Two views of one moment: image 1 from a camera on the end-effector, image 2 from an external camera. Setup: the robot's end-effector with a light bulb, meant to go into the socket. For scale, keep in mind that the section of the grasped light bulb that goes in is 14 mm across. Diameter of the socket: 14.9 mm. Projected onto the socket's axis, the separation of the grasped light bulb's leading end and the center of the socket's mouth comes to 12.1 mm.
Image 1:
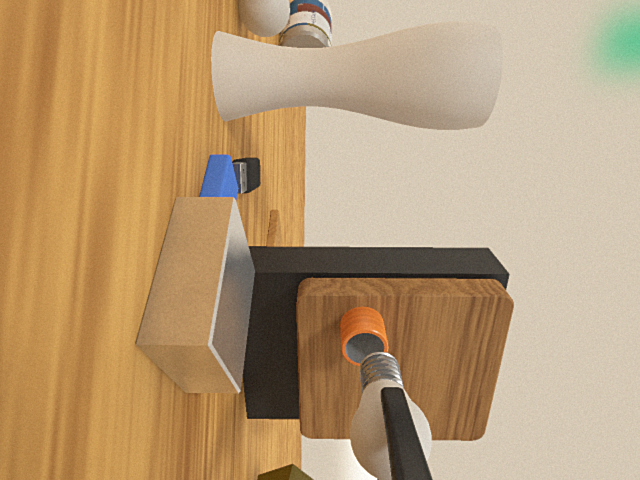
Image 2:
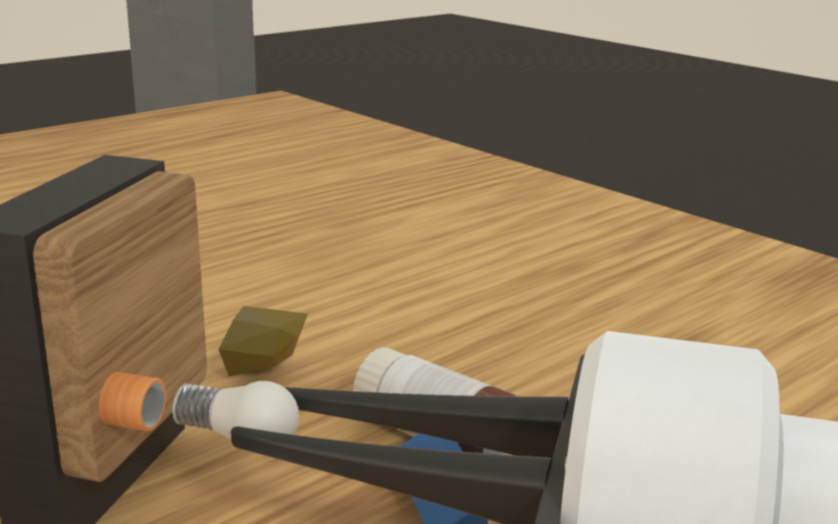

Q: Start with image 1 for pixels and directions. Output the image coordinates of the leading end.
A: [378, 366]
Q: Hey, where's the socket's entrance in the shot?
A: [364, 348]
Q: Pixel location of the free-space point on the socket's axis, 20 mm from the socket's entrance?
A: [369, 387]
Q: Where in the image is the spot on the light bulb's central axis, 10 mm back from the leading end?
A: [382, 387]
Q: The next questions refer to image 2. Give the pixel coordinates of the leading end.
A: [181, 403]
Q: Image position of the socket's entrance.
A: [153, 404]
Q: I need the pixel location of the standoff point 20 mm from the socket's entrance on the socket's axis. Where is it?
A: [207, 414]
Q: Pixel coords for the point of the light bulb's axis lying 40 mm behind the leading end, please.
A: [294, 422]
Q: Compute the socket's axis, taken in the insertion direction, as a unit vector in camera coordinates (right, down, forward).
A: [-0.96, -0.12, 0.24]
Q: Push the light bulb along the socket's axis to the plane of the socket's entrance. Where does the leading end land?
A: [149, 397]
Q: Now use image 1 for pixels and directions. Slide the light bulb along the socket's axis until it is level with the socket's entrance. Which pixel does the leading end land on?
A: [375, 344]
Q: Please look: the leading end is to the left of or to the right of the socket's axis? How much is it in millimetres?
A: Right, 4 mm
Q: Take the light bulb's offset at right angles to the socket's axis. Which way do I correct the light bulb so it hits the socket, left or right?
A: left
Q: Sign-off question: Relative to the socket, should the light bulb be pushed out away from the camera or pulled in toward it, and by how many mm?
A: Out away from the camera, 2 mm
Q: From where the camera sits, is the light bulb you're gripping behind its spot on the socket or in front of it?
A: In front
